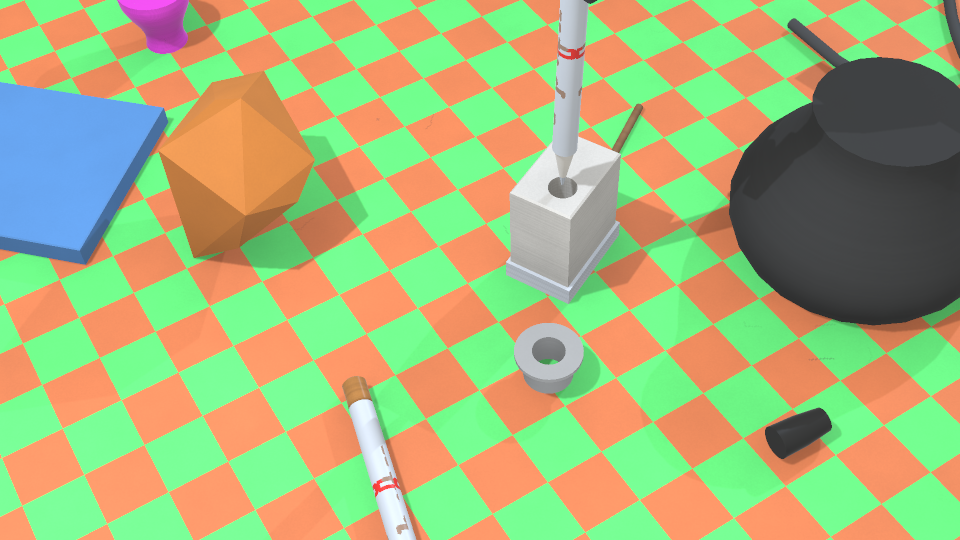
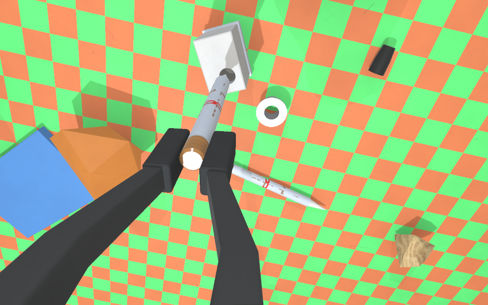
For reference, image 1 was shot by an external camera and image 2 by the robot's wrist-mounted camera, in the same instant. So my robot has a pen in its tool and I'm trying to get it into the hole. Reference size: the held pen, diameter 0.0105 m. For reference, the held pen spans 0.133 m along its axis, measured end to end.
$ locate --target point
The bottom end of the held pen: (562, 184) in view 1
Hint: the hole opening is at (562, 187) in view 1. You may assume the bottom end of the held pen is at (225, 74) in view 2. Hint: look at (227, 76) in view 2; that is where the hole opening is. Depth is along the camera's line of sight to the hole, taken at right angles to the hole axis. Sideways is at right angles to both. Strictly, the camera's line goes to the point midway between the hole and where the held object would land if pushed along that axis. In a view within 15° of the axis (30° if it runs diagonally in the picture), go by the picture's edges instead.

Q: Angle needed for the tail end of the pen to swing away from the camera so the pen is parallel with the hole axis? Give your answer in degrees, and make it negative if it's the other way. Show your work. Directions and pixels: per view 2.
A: Leading end at (225, 74)
50 mm back along its center line: (217, 94)
If it were straight, that would be at (215, 95)
The difference has a component of 1.1 px toward the camera
At about 1.49 px/mm, that's 1.1 / 1.49 = 0.7 mm
Its tail end leans asin(0.7 / 50) = 1° that way, so its leading end points away from the camera
Answer: 1
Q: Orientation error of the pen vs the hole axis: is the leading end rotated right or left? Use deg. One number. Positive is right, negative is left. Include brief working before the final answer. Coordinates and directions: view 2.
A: Leading end at (225, 74)
50 mm back along its center line: (217, 94)
If it were straight, that would be at (215, 95)
The difference has a component of 1.9 px right
At about 1.6 px/mm, that's 1.9 / 1.6 = 1.2 mm
Its tail end leans asin(1.2 / 50) = 1° that way, so its leading end points left
Answer: -1
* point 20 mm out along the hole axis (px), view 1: (563, 154)
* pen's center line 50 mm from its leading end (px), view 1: (567, 99)
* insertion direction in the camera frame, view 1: [0.03, 0.63, 0.77]
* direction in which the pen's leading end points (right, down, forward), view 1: [0.01, 0.62, 0.79]
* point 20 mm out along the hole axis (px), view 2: (223, 83)
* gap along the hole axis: 0.2 mm
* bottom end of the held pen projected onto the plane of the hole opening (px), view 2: (225, 74)
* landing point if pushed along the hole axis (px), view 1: (562, 184)
